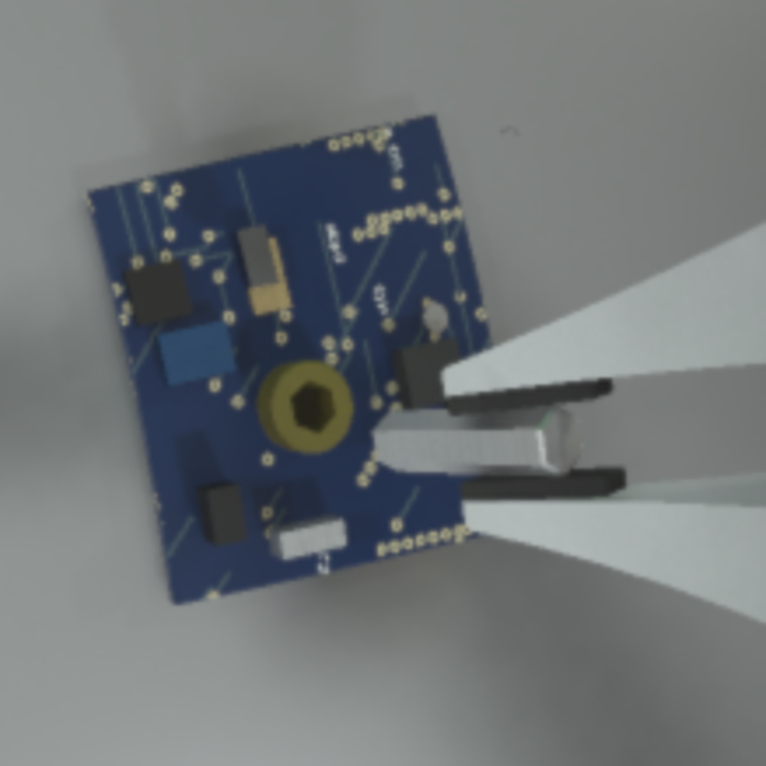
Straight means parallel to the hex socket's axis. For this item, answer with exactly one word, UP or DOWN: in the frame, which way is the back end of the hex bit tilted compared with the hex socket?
UP
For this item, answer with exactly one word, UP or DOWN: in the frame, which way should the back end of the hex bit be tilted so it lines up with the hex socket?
DOWN
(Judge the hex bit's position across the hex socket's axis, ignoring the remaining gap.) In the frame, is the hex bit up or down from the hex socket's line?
It's down from the line in the frame.
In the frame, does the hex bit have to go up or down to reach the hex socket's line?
It has to go up in the frame.
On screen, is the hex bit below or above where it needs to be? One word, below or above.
below
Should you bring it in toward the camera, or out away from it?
In toward the camera
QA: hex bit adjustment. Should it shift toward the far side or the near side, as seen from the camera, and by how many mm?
Near side, 1.9 mm
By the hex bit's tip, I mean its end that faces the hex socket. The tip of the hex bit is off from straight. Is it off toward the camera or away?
toward
